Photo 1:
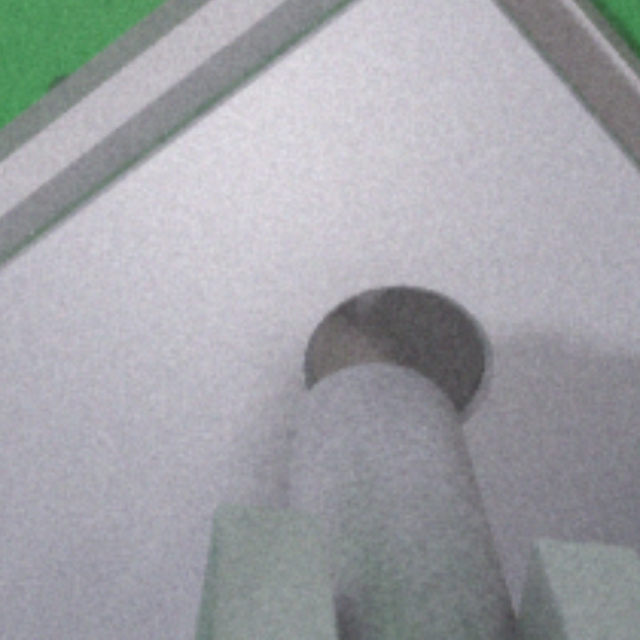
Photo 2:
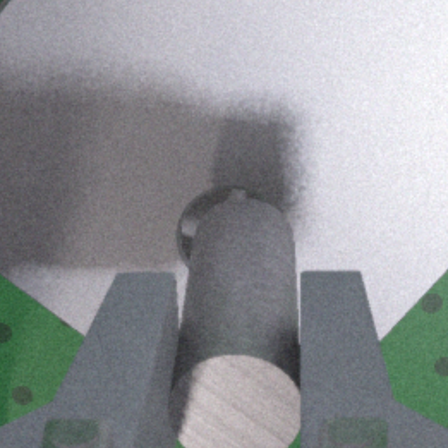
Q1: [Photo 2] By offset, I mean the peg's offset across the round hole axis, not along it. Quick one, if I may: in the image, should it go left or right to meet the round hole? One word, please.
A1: left

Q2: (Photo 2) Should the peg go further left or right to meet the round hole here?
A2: left

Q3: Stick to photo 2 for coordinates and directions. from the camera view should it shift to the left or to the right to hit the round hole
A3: to the left

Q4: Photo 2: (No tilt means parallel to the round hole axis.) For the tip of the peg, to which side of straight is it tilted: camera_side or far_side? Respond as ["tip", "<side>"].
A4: ["tip", "camera_side"]

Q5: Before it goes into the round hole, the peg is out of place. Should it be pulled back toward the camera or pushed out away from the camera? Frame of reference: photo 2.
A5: Pushed out

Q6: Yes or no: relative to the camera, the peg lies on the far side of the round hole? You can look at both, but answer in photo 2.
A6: No

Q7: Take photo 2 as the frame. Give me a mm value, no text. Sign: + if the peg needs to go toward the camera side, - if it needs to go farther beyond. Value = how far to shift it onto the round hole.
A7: -2
